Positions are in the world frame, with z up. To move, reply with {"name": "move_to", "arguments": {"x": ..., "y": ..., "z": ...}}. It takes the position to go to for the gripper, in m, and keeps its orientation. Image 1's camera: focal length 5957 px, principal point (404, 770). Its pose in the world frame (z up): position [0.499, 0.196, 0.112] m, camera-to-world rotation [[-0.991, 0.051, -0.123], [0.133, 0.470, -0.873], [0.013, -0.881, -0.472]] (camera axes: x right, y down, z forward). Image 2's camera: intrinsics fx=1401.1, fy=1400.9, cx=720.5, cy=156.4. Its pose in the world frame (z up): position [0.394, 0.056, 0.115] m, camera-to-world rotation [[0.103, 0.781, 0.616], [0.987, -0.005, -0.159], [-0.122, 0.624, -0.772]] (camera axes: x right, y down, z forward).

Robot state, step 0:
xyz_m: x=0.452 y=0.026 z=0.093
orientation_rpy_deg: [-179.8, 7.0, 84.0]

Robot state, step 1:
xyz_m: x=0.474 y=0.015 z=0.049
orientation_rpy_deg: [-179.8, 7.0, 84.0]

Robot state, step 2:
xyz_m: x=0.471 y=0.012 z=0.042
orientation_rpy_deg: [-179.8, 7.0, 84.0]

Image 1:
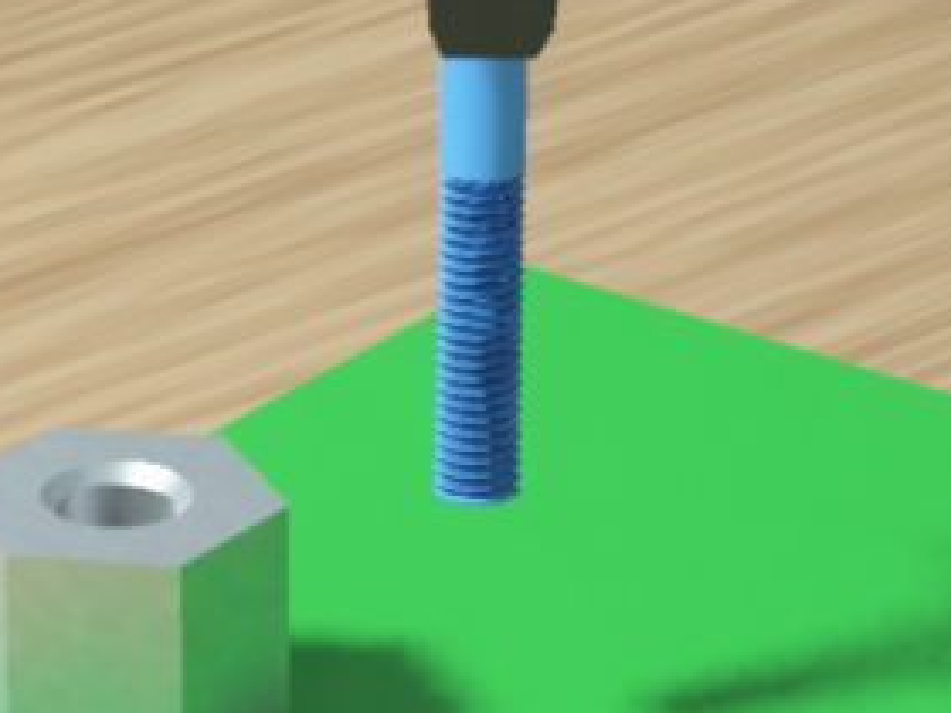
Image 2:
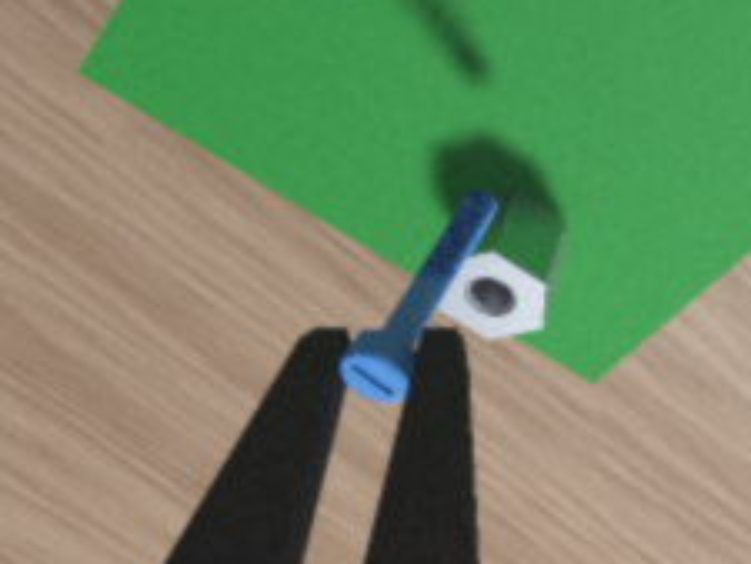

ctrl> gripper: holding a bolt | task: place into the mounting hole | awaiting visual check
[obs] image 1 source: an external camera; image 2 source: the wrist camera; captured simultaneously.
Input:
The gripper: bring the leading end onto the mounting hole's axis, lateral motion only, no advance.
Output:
{"name": "move_to", "arguments": {"x": 0.483, "y": 0.010, "z": 0.042}}
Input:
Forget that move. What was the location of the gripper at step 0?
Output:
x=0.452 y=0.026 z=0.093
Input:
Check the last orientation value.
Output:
[-179.8, 7.0, 84.0]
